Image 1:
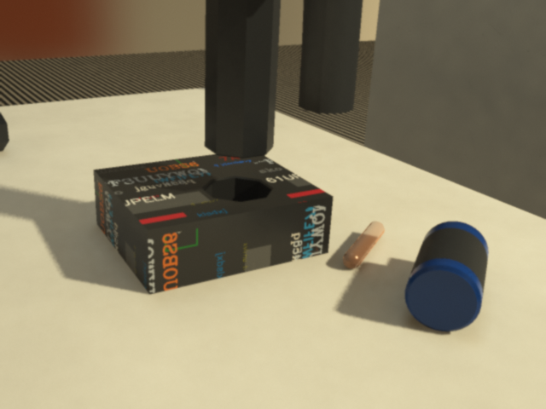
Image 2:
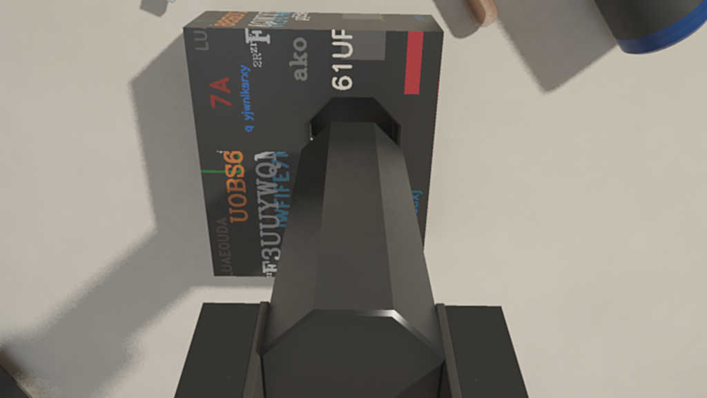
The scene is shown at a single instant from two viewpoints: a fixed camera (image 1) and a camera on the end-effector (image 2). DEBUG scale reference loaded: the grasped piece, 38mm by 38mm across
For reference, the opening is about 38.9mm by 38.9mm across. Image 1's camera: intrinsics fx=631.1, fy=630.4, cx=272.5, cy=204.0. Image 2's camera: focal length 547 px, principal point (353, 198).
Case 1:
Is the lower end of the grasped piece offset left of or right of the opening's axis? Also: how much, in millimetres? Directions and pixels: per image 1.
0.2 mm right
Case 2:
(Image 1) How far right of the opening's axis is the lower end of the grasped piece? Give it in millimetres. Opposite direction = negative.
0.2
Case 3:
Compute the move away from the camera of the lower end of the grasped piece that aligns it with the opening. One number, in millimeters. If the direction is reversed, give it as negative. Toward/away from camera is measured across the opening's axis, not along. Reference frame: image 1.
-0.3
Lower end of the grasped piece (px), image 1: (239, 147)
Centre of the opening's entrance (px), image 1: (237, 188)
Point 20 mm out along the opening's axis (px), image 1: (238, 157)
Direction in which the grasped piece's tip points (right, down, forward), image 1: [-0.05, 0.92, 0.38]
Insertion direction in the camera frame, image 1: [-0.05, 0.92, 0.38]
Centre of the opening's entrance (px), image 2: (352, 143)
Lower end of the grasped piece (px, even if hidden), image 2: (351, 168)
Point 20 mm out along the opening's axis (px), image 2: (352, 163)
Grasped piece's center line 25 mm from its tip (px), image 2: (351, 199)
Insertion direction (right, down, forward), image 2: [0.00, -0.47, 0.88]
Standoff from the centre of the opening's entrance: 25.7 mm
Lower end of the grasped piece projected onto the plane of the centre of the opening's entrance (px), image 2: (351, 143)
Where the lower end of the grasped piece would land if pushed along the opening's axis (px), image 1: (238, 188)
